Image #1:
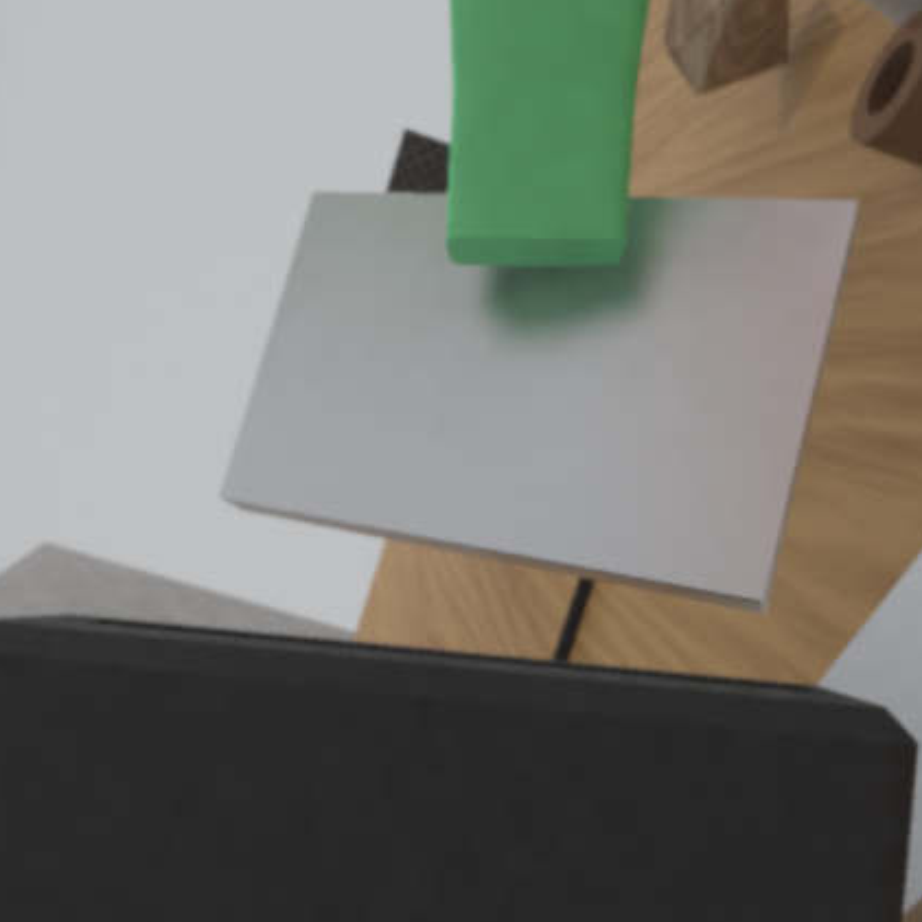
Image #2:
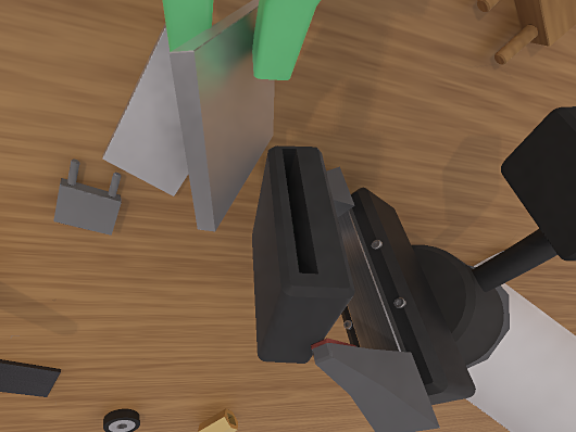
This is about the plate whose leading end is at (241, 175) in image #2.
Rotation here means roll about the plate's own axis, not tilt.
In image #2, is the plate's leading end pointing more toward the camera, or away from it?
away

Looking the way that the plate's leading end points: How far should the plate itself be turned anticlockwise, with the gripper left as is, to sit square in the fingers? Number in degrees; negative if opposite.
20

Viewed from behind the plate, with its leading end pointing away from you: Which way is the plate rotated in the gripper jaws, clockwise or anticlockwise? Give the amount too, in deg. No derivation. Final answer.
clockwise, 20 degrees
